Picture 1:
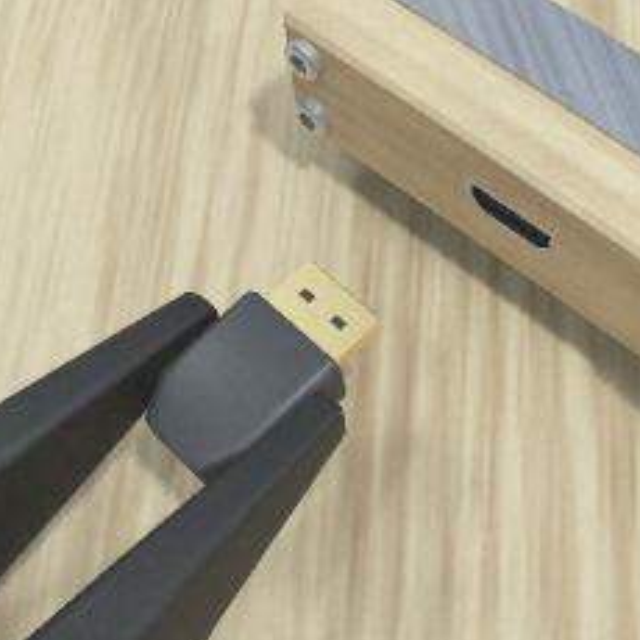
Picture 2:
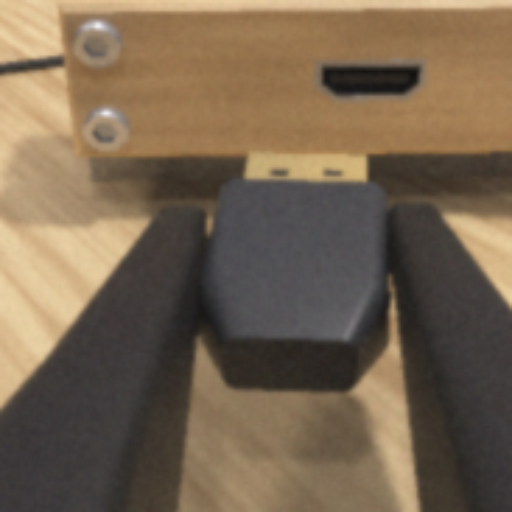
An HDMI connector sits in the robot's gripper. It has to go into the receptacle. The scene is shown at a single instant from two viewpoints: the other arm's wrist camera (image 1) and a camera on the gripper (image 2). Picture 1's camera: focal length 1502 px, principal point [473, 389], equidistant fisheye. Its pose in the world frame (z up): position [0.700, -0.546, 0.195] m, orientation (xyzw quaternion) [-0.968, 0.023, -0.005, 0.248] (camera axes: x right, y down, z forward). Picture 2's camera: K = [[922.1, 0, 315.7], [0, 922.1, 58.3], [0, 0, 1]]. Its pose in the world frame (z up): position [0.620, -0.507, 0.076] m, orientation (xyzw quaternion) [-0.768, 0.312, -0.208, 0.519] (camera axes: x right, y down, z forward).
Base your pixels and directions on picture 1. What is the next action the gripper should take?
Tilt the HDMI connector's rear end 6° to the near side, pivoting on its tip. Shift the HDMI connector 7.9 mm toward the bottom of the picture and 5.0 mm to the near side. Then slide it straight in.
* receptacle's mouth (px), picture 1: [510, 219]
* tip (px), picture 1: [347, 296]
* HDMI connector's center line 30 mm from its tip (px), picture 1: [186, 445]
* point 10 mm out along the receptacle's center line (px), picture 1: [463, 264]
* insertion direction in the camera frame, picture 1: [0.65, -0.67, 0.37]
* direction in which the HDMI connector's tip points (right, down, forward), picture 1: [0.69, -0.67, 0.26]
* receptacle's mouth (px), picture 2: [370, 80]
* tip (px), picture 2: [307, 168]
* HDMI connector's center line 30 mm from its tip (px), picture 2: [290, 351]
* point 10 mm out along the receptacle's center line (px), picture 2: [376, 110]
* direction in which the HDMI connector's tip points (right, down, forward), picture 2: [0.05, -0.46, 0.89]
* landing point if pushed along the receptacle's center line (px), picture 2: [306, 89]
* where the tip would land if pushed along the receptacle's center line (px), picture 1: [459, 189]
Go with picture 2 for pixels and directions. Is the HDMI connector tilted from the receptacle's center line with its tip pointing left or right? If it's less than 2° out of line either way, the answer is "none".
right
